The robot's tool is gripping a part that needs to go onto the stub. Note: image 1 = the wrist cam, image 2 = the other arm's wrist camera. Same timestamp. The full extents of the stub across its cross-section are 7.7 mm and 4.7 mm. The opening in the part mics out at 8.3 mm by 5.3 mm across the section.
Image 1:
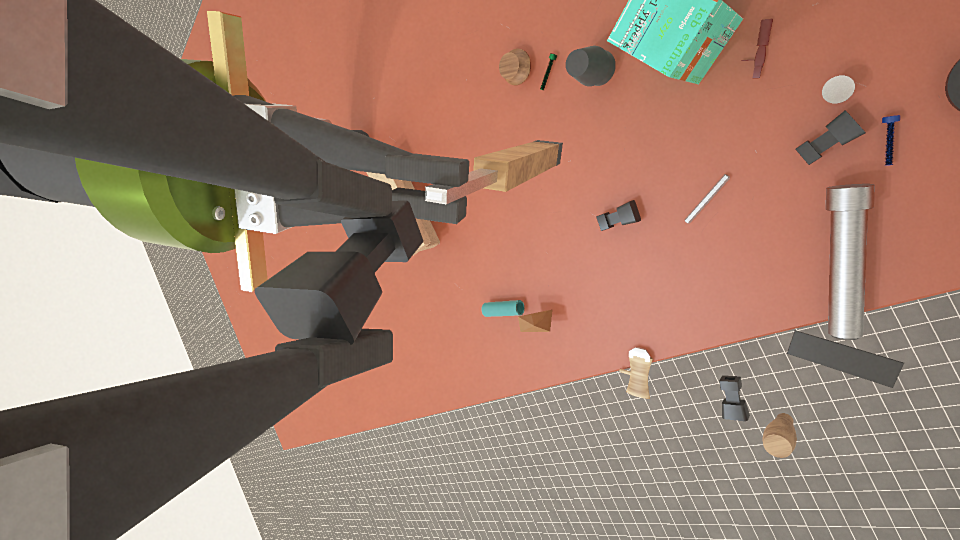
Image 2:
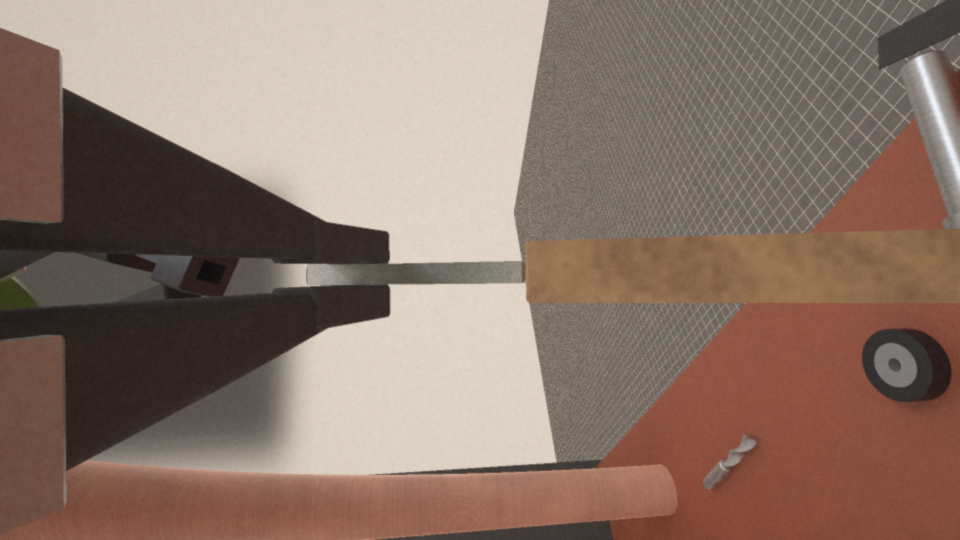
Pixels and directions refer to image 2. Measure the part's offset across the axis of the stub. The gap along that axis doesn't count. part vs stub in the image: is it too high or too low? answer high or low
high
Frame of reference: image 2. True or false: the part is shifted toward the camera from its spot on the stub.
False
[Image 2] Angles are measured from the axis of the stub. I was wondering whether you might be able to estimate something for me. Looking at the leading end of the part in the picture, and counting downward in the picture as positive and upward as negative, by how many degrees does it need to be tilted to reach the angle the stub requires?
-19°
